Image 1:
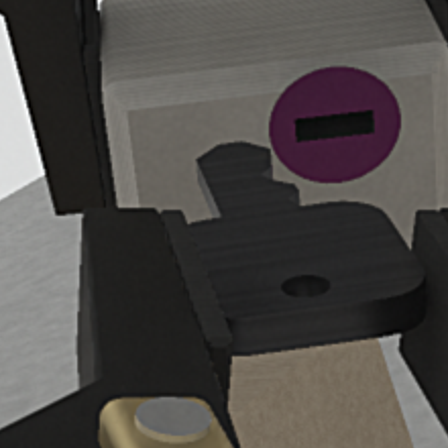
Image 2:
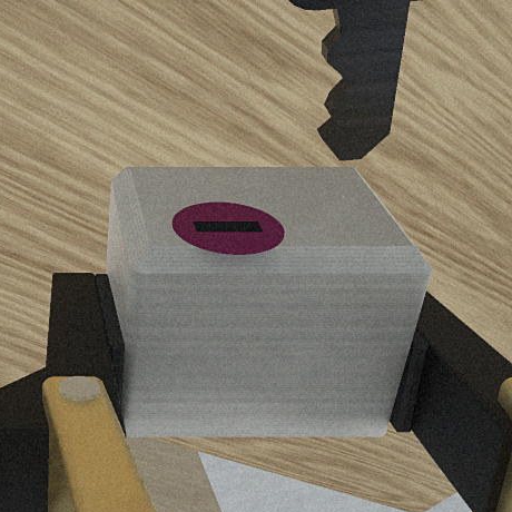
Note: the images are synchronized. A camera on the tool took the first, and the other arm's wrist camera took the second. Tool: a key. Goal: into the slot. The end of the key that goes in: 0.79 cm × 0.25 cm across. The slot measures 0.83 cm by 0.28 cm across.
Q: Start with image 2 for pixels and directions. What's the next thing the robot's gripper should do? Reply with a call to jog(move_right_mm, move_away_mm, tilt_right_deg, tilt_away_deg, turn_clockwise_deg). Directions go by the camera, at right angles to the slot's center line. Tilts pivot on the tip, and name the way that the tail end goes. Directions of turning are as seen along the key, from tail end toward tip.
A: jog(-12.3, 0.3, 4, 6, -1)

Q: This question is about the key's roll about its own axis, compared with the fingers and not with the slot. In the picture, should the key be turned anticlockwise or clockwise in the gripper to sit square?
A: clockwise

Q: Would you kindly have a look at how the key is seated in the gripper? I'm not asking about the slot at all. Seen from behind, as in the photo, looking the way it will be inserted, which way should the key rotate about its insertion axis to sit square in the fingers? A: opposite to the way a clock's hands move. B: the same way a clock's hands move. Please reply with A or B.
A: B
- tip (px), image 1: (231, 154)
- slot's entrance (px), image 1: (334, 125)
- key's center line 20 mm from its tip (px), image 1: (272, 236)
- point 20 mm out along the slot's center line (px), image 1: (363, 217)
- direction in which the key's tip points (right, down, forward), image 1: [-0.03, -0.37, 0.93]
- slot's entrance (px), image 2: (227, 227)
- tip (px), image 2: (347, 154)
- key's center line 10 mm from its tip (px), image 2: (357, 73)
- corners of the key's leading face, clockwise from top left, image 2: (334, 150), (355, 148), (361, 159), (339, 161)
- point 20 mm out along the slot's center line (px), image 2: (249, 73)
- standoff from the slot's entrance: 11.7 mm
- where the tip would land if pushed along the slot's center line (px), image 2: (329, 243)
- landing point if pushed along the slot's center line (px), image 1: (222, 104)

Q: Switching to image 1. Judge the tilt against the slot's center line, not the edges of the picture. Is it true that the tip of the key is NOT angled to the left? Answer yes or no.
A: no

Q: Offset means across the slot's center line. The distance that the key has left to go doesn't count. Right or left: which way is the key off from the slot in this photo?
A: It's off to the left.

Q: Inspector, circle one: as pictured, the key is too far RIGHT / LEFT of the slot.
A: Left
